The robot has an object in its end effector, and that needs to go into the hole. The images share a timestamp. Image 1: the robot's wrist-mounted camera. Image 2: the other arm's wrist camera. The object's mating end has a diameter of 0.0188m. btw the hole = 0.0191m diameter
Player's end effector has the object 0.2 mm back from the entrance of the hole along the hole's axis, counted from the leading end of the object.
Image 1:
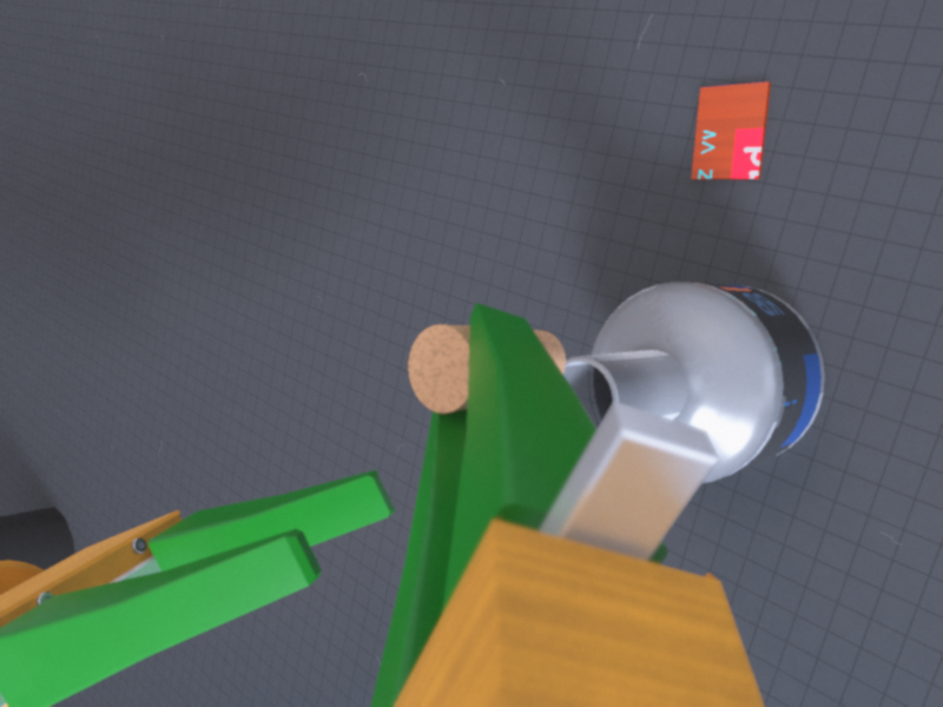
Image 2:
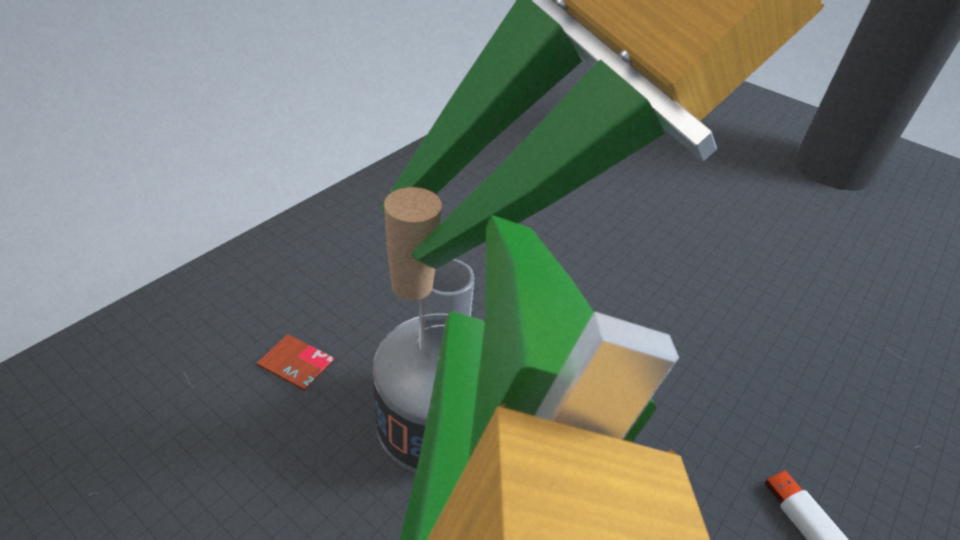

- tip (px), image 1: (540, 360)
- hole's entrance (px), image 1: (579, 398)
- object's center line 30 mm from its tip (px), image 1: (468, 366)
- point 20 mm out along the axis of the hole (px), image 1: (534, 406)
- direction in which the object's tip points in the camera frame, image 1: [0.63, -0.04, 0.77]
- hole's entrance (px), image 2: (447, 275)
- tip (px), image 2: (412, 286)
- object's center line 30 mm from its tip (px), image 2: (412, 226)
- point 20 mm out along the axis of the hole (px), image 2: (449, 237)
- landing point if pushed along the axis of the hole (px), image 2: (412, 286)
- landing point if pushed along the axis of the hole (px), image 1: (540, 360)
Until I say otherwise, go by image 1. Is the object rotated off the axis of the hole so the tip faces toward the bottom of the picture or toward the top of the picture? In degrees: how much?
0°
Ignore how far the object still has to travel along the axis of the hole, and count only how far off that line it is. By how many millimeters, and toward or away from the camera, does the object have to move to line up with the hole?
10.4 mm toward the camera.
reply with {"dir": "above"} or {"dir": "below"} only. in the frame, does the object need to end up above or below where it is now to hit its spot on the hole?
{"dir": "below"}
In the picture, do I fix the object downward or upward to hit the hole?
Fix it downward in the picture.
